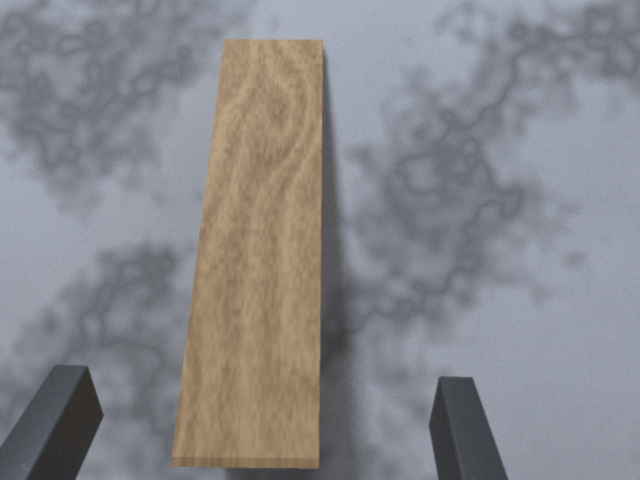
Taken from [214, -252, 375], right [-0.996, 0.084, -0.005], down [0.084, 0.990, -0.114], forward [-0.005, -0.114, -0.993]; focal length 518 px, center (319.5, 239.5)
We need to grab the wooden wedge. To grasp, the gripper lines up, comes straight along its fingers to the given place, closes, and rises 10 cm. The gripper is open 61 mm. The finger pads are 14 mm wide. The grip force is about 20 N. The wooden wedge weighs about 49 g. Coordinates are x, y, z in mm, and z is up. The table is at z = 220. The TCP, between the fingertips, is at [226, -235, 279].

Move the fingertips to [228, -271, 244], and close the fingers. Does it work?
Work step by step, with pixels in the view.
Open fingertips: [141, 225] and [380, 232]
Their height above the table: 24 mm
Way in: clear.
The fingers overlap it by 14 mm from their tips.
Width at the pads: 30 mm
Once gripped, the pads press on it head-on.
Weight: about 49 g
Center of mass: [264, 277]
The pads can hold that.
Answer: Yes.

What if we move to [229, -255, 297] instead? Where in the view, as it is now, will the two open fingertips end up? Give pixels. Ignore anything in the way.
[20, 280] and [424, 292]
